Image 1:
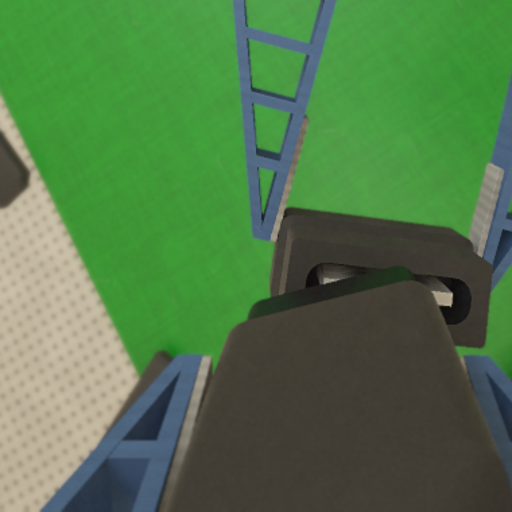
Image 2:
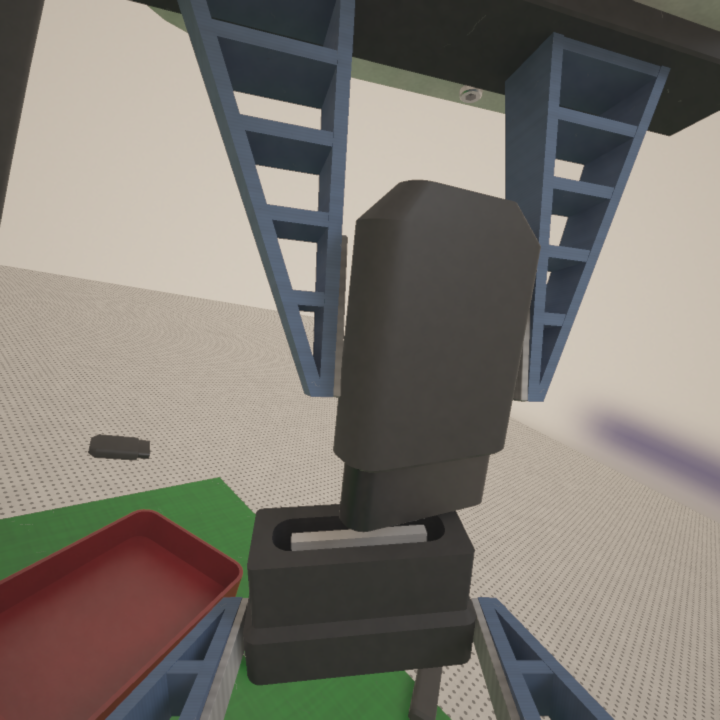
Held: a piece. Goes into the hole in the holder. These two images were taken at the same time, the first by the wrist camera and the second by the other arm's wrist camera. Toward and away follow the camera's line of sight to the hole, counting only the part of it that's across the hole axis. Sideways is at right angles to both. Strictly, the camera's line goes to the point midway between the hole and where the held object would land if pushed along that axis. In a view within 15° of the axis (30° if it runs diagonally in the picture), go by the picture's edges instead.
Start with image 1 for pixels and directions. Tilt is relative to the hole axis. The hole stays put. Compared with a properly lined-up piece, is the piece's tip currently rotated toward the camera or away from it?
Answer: The tip is rotated 2° toward the camera.

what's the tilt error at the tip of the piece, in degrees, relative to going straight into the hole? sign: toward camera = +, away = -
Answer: +2°

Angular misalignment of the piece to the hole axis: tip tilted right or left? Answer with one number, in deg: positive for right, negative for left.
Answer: 9

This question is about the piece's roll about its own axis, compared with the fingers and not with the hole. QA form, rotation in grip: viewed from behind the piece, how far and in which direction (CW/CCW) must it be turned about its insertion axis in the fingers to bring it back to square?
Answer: 14° CW

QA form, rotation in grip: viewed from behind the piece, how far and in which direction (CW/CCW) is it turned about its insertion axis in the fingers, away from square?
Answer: 14° CCW

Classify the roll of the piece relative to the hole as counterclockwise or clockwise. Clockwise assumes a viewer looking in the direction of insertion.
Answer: Counterclockwise

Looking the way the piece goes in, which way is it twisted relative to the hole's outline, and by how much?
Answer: Counterclockwise, 23°
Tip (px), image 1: (333, 303)
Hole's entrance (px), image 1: (389, 293)
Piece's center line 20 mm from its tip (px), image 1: (333, 369)
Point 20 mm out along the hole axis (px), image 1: (420, 339)
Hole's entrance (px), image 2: (359, 529)
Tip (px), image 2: (414, 507)
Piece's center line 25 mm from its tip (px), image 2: (434, 369)
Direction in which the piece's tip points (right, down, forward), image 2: [-0.11, 0.97, 0.20]
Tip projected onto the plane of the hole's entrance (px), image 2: (414, 518)
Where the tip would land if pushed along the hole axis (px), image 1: (331, 299)

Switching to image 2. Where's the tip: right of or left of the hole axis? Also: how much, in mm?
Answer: 9.3 mm right
